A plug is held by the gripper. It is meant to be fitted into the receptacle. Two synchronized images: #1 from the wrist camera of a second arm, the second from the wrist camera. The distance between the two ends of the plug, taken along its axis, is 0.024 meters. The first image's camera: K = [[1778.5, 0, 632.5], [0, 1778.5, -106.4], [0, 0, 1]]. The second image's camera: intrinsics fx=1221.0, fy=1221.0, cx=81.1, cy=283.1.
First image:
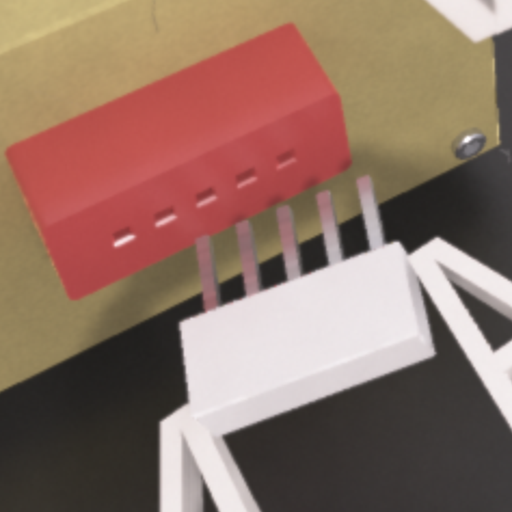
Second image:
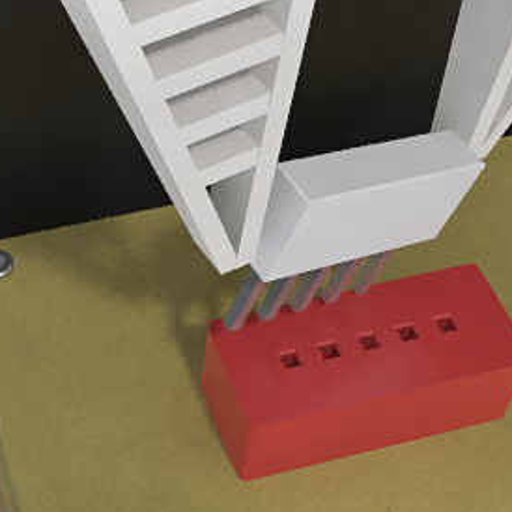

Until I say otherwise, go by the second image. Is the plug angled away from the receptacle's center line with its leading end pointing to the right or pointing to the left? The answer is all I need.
Left
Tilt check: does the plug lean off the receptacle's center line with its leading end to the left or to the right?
Left
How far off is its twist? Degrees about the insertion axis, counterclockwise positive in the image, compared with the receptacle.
+14
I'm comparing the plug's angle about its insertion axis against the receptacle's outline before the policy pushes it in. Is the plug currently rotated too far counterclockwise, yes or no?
Yes.
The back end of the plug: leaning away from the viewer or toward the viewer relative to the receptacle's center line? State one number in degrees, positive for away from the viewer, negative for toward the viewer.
9
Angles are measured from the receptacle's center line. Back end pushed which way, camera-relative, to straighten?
Toward the camera.
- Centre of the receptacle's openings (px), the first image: (205, 196)
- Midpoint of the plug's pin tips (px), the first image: (284, 210)
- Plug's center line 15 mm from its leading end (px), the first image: (303, 318)
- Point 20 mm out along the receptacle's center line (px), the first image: (277, 327)
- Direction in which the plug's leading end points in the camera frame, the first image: [-0.27, -0.70, 0.66]
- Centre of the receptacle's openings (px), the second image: (369, 340)
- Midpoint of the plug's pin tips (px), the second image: (296, 306)
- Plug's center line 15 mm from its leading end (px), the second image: (350, 220)
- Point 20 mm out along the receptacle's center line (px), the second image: (403, 230)
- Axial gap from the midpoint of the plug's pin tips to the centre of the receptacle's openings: 3 mm
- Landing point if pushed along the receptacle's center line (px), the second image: (293, 322)
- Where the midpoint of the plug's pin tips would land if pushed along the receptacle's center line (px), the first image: (273, 190)
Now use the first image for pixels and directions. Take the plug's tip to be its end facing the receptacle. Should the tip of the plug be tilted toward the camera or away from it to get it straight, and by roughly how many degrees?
Toward the camera, 3°
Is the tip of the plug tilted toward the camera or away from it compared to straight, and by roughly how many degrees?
Away from the camera, 3°
